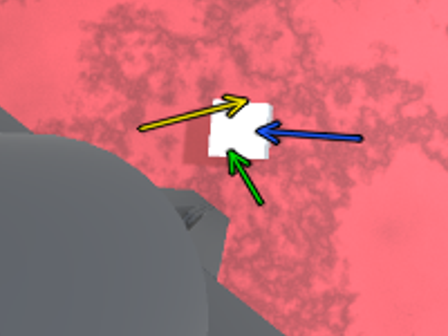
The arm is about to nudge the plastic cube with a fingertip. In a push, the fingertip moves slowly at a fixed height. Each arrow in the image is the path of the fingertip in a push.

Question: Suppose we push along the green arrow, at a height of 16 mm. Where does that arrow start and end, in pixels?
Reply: From (260, 203) to (230, 152)

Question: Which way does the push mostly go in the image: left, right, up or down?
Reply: up

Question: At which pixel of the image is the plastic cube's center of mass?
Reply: (241, 130)

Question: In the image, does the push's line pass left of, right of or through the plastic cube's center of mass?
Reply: Left of it

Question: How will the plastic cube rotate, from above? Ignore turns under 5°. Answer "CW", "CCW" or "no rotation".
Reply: CW
